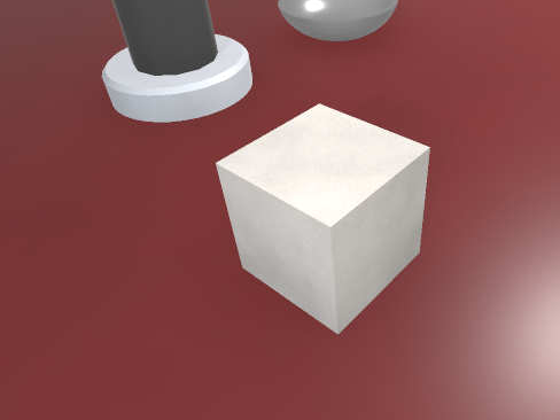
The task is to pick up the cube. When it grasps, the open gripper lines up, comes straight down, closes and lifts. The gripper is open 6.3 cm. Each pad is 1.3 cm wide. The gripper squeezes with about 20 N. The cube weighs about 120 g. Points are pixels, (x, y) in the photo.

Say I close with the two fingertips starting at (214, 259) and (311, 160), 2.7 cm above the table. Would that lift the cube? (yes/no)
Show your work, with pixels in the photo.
Way in: a finger hits the cube at (312, 107).
Answer: no
